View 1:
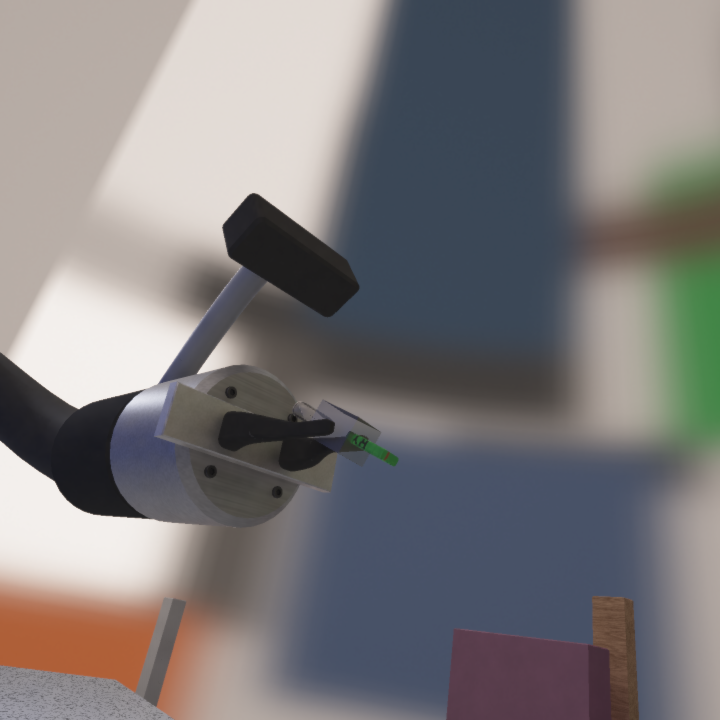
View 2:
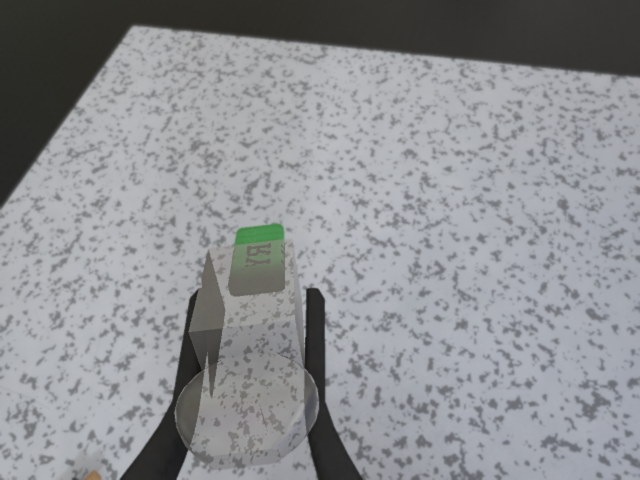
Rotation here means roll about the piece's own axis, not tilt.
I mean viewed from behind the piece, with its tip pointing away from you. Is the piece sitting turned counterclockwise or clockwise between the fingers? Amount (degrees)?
6° counterclockwise

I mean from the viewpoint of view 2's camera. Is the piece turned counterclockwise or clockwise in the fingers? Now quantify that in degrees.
6° counterclockwise

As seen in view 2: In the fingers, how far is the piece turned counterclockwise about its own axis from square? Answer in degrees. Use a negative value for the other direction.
6
